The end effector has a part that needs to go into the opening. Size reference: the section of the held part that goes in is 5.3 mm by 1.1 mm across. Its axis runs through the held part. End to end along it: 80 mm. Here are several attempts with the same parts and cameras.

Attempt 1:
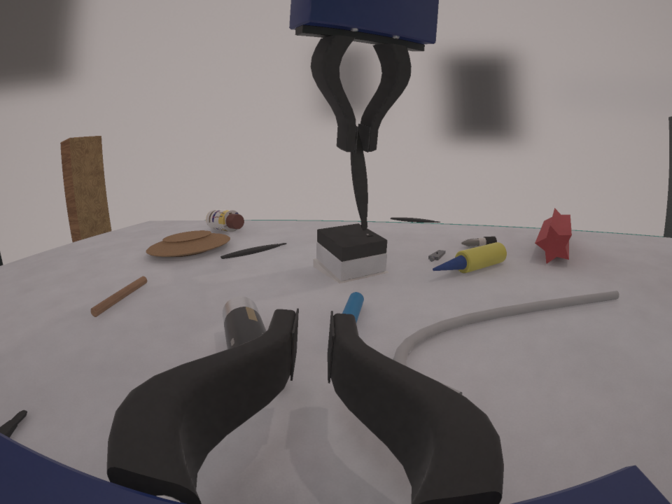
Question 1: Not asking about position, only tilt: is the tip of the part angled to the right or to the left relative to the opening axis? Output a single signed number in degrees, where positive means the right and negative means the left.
8
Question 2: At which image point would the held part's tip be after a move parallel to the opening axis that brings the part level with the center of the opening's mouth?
(364, 236)
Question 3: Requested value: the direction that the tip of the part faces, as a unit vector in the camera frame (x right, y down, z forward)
[0.11, 0.95, 0.30]
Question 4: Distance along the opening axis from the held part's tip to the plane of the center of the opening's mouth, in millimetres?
4.9 mm

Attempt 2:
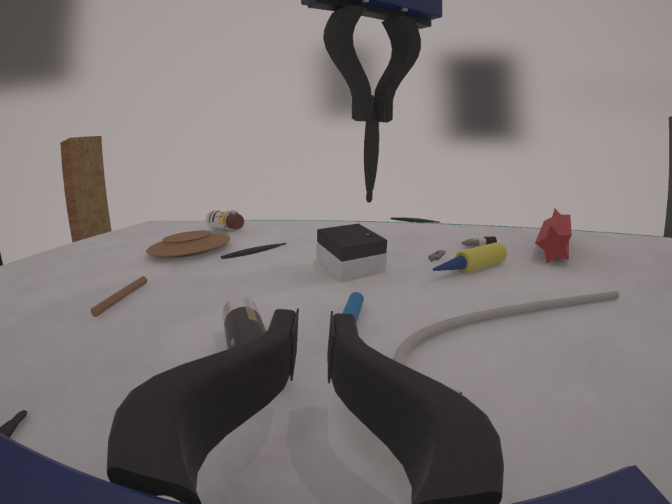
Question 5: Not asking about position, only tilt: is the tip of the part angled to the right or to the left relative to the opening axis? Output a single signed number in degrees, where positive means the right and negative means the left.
0
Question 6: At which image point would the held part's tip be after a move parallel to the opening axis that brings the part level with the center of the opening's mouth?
(367, 234)
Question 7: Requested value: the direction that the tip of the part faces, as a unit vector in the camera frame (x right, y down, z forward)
[-0.02, 0.92, 0.39]
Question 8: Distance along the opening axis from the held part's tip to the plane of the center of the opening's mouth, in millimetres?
27.0 mm

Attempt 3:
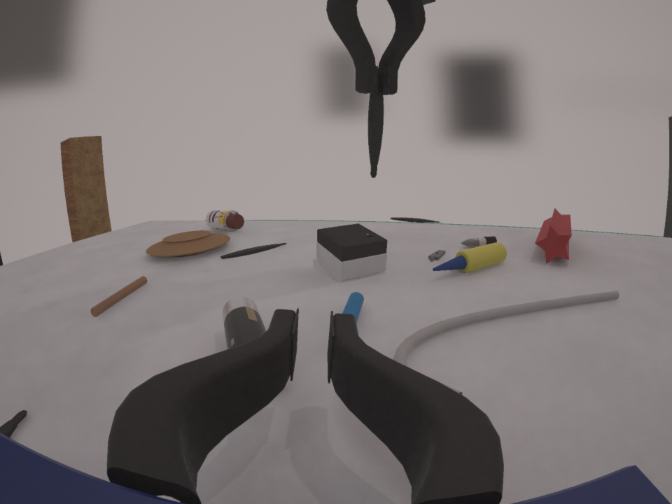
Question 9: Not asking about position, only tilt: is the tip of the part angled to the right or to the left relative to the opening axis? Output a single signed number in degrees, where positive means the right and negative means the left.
0
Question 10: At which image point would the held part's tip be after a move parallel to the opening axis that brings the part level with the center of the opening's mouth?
(370, 236)
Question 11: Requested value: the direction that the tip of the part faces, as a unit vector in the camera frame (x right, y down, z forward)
[-0.02, 0.92, 0.39]
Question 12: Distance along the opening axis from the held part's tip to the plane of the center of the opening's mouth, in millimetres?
48.4 mm

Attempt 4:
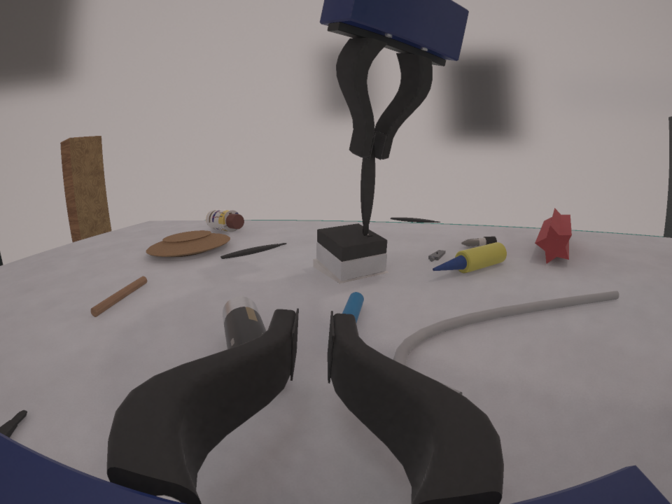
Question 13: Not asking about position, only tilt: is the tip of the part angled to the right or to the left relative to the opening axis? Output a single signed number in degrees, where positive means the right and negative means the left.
0
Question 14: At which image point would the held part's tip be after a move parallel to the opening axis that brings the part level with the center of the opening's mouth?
(365, 235)
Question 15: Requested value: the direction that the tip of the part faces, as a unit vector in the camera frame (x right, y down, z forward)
[-0.02, 0.92, 0.39]
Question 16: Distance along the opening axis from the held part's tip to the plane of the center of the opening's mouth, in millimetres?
0.1 mm

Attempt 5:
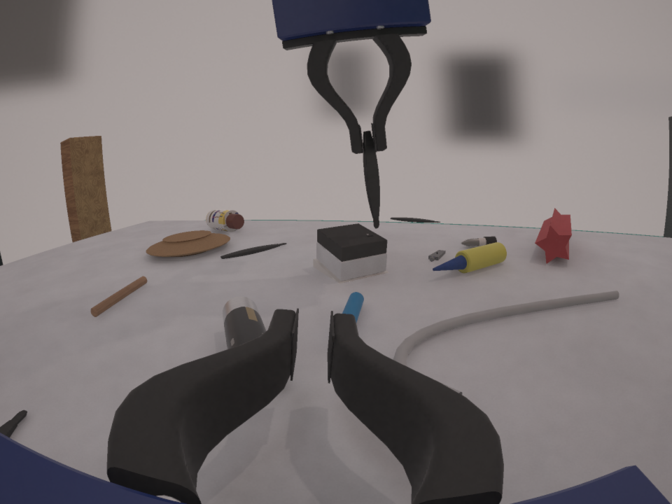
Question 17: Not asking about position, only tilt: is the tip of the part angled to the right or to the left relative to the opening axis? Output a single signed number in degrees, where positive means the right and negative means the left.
8
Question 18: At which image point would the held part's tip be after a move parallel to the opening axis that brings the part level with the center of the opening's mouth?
(376, 234)
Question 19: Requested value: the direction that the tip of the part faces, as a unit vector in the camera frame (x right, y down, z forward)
[0.13, 0.88, 0.46]
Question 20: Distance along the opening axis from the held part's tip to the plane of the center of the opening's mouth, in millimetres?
5.6 mm

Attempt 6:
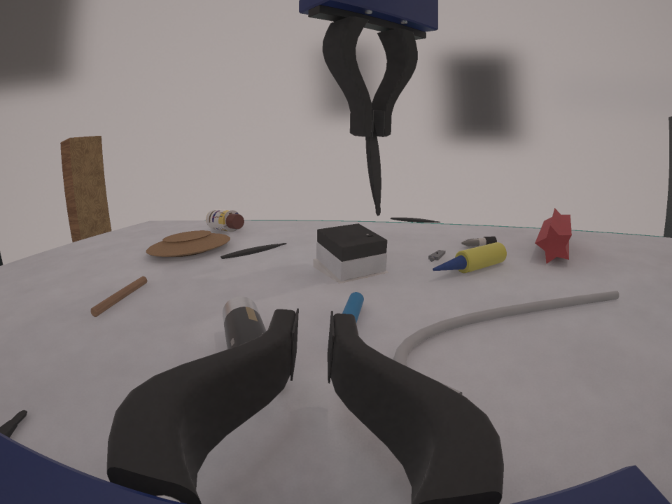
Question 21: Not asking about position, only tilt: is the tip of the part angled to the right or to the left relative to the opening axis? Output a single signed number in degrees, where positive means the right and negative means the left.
8
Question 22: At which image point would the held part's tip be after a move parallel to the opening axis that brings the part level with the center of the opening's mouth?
(377, 234)
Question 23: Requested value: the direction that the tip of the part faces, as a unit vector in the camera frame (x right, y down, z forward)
[0.13, 0.89, 0.44]
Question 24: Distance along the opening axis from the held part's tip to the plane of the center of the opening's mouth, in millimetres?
16.7 mm
